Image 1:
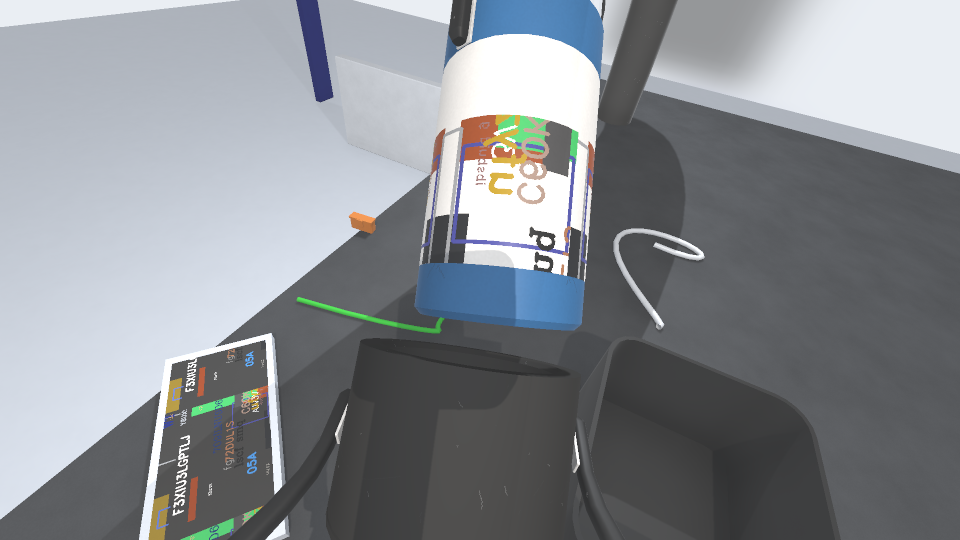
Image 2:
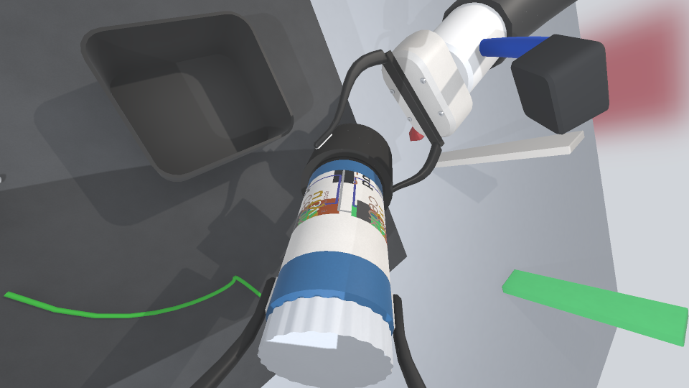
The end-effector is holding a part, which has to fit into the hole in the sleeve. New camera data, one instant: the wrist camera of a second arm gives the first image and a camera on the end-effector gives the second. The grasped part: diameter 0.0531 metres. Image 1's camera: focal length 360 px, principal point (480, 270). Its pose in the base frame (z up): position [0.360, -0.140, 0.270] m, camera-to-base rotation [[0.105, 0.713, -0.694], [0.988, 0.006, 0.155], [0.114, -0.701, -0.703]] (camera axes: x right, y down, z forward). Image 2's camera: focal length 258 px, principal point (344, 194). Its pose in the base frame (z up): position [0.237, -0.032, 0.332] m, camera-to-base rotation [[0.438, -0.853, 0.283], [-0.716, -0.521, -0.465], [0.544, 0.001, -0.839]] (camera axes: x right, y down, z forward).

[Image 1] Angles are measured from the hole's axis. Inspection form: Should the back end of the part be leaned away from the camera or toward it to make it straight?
The back end should be leaned 3° away from the camera.
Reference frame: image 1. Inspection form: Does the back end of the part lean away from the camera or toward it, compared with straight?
The back end leans 3° toward the camera.
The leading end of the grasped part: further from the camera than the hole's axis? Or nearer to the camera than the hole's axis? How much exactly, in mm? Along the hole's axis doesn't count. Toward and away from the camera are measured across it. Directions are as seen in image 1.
6.0 mm nearer
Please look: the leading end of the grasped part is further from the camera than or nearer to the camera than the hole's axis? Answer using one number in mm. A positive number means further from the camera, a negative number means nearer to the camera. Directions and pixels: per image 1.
-6.0
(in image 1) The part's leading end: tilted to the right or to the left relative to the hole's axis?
right
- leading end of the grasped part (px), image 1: (496, 321)
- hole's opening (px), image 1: (470, 355)
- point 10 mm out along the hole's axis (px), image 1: (475, 325)
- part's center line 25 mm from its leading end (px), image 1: (503, 245)
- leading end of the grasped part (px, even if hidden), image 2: (345, 191)
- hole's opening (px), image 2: (345, 191)
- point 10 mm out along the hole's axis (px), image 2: (344, 198)
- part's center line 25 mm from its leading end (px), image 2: (342, 214)
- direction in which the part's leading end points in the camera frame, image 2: [0.07, -0.59, 0.80]
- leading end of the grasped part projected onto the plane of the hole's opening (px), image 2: (347, 181)
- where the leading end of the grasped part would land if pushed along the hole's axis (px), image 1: (490, 360)
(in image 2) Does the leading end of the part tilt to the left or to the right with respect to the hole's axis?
left
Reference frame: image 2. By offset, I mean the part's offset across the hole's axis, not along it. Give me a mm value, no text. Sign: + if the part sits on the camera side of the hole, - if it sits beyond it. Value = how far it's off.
8.9
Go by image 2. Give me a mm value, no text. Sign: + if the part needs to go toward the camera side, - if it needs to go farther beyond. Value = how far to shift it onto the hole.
-8.9
